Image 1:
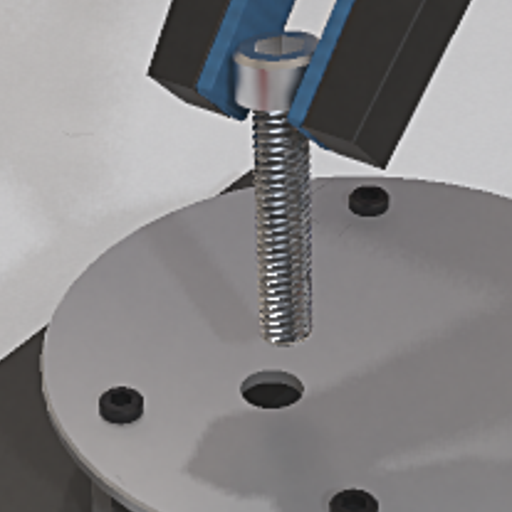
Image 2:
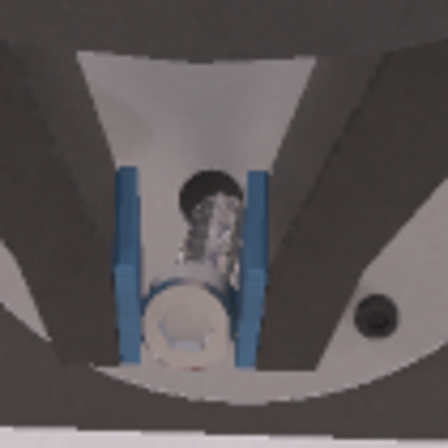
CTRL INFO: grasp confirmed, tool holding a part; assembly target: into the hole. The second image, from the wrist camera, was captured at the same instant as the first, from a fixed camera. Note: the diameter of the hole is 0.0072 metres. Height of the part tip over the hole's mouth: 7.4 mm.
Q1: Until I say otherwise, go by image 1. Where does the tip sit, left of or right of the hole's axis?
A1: Right
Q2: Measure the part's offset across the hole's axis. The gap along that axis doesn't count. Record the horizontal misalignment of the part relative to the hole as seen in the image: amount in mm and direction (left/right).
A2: 1 mm right
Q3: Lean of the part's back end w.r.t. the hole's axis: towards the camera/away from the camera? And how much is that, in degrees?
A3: Away, 7 degrees
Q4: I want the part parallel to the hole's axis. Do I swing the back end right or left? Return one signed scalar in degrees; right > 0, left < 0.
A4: 3
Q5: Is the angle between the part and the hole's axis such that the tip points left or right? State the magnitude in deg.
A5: Right, 3 degrees
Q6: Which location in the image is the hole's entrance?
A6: x=271, y=389
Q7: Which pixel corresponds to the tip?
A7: x=285, y=334
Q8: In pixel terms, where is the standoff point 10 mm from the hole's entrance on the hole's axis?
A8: x=274, y=314
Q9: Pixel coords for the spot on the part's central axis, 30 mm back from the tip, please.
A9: x=279, y=62
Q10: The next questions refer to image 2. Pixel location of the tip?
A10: x=221, y=220
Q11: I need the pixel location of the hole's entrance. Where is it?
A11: x=211, y=201
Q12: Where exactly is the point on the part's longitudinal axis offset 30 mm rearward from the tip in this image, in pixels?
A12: x=188, y=320
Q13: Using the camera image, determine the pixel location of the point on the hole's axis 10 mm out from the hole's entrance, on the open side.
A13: x=210, y=236
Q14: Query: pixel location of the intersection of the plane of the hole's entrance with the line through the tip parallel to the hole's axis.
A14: x=221, y=195
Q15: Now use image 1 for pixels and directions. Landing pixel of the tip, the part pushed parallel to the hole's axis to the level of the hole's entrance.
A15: x=283, y=389
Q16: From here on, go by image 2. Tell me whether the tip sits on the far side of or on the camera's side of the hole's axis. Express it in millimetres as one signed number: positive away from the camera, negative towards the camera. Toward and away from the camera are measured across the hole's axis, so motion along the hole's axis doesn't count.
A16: -1
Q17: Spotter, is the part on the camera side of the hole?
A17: Yes
